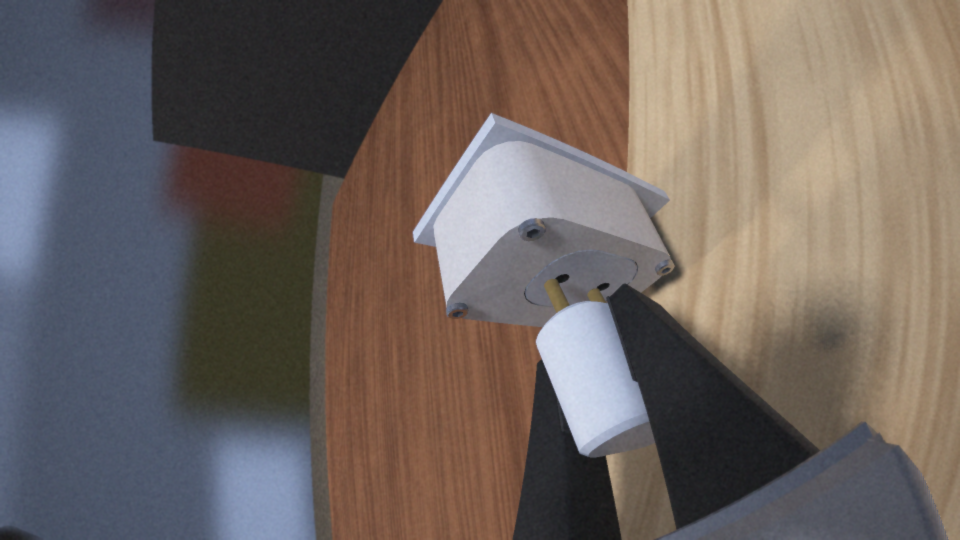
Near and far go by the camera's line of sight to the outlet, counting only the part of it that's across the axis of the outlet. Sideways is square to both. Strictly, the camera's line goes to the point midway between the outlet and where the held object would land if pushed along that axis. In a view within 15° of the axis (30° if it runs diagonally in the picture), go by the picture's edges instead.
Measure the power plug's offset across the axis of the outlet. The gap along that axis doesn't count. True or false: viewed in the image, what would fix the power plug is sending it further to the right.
True
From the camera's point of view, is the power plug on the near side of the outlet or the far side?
The near side.
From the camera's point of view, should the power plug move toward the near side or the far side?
Toward the far side.
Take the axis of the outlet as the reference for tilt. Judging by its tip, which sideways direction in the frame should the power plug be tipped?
Right
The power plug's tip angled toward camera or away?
away
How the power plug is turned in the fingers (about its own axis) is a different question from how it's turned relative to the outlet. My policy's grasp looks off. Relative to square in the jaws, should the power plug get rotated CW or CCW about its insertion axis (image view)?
CW
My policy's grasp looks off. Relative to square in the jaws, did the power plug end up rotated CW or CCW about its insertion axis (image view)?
CCW
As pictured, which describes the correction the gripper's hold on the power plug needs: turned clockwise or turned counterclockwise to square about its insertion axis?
It needs to be turned clockwise.
